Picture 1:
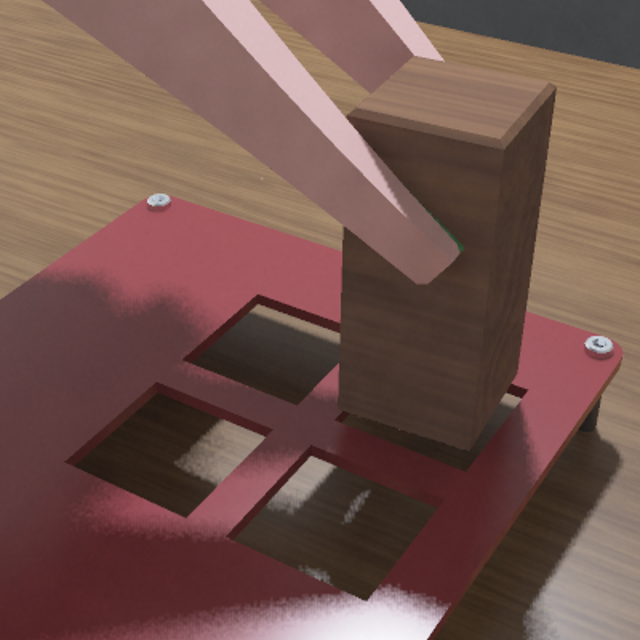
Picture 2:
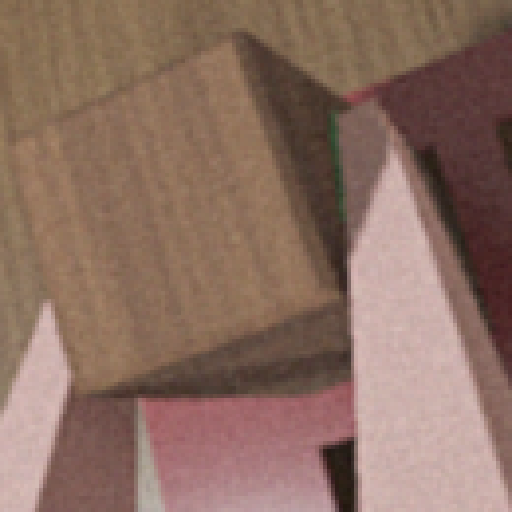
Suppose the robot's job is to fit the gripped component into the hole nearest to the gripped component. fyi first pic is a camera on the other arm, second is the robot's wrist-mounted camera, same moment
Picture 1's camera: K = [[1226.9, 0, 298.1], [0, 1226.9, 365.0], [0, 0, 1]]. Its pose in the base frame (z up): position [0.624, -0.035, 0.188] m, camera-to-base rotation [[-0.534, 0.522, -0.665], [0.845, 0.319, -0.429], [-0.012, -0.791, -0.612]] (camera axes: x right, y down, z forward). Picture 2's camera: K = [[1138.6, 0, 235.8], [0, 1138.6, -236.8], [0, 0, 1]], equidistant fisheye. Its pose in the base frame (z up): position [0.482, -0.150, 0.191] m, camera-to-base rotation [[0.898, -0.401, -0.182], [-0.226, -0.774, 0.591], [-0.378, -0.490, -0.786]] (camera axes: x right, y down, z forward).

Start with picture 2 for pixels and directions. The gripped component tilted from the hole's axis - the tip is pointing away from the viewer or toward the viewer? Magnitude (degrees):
1° toward
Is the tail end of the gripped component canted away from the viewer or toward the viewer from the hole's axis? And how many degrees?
1° away
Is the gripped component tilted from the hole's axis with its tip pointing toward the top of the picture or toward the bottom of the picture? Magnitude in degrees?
1° up
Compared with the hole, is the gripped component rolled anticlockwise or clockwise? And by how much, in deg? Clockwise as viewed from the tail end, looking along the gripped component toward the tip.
5° anticlockwise
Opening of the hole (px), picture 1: x=432, y=404
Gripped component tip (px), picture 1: x=428, y=395
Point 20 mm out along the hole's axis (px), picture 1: x=438, y=328
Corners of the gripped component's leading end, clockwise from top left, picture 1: x=396, y=346, x=509, y=379, x=465, y=450, x=345, y=412
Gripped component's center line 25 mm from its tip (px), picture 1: x=437, y=296
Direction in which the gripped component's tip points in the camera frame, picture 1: [-0.01, 0.81, 0.59]
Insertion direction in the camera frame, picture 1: [0.01, 0.79, 0.61]
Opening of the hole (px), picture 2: x=369, y=268
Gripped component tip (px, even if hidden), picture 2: x=367, y=274
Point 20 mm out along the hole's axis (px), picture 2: x=329, y=254
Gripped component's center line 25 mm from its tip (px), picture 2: x=308, y=258
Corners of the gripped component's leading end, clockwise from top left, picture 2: x=262, y=230, x=415, y=159, x=481, y=318, x=318, y=386
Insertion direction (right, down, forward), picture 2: [0.38, 0.49, 0.79]
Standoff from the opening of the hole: 1.9 mm
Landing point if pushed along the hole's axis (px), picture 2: x=371, y=275
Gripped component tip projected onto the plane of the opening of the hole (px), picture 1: x=428, y=402
